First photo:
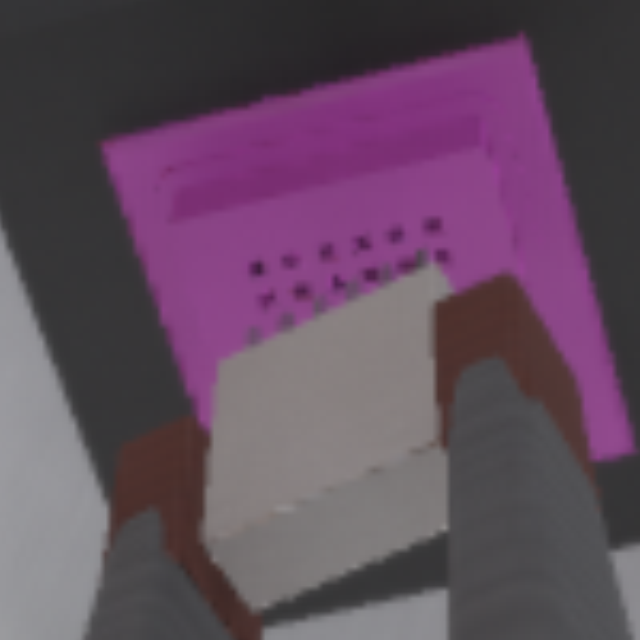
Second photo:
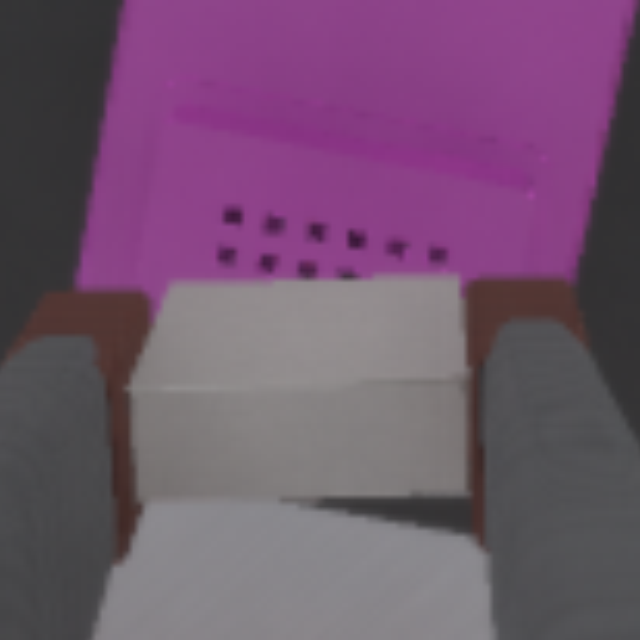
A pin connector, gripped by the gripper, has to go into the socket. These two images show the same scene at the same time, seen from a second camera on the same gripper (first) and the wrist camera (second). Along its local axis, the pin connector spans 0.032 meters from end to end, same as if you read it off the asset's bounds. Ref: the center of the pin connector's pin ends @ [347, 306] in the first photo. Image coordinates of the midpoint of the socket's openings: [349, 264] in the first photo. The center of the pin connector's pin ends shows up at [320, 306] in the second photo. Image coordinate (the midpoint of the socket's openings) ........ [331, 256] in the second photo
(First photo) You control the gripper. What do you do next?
Swing the pin connector's back end 2.1 deg toward the viewer, pivoting on its tip. Twist it 13.0 deg clockwise, as seen from its back end. Move the pin connector 1 mm away from the viewer. Then guide it straight in.
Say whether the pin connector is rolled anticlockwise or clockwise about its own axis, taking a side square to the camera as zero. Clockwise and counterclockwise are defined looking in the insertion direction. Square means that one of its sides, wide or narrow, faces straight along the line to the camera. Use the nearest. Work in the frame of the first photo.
anticlockwise
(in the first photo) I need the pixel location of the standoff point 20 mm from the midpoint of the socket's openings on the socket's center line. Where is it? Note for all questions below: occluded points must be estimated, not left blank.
[349, 377]
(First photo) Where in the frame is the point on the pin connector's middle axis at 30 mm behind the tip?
[347, 514]
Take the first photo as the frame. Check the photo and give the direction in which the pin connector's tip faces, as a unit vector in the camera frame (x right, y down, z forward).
[0.01, -0.42, 0.91]
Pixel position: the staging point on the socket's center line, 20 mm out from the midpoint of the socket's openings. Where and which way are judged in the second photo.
[317, 332]
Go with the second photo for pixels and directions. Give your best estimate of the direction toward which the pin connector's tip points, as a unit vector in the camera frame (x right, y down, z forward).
[-0.04, -0.21, 0.98]
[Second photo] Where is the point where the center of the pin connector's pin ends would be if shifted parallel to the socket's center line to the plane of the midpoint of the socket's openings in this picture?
[327, 270]
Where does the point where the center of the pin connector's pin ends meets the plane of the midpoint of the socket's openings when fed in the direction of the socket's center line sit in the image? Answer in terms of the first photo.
[346, 253]
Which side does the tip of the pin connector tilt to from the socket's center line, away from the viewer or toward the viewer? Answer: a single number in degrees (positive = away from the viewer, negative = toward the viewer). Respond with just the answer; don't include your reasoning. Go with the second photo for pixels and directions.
+2.0
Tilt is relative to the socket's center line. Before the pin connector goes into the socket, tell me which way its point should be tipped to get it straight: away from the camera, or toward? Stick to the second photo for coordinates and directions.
Toward
